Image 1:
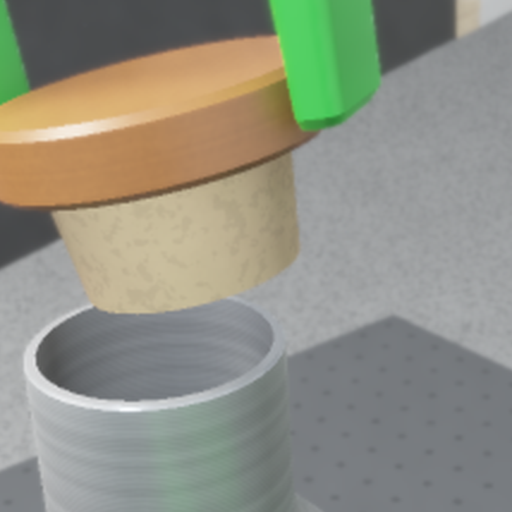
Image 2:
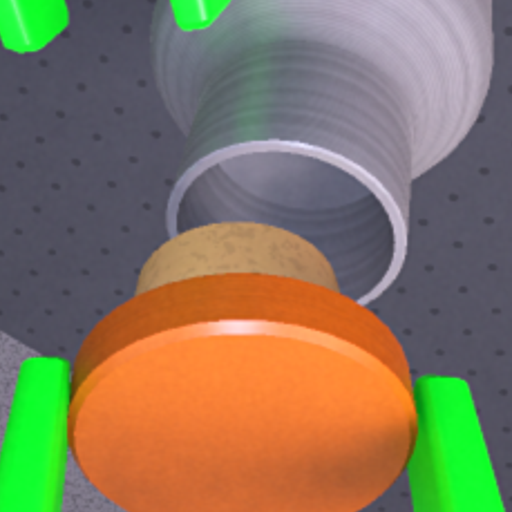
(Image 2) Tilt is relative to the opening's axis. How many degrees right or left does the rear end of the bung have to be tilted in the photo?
10° left.

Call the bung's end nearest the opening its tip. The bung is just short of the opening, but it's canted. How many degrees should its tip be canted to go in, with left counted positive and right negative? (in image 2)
-10°

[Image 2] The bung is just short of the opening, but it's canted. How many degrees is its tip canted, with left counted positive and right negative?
+10°

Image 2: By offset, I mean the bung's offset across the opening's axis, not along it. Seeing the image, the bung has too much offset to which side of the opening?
The left

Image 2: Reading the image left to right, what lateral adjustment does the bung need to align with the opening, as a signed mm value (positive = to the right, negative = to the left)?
+5 mm

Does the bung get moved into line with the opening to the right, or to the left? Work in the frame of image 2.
right

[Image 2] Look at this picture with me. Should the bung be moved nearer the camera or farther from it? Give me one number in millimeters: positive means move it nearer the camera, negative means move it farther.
+3 mm
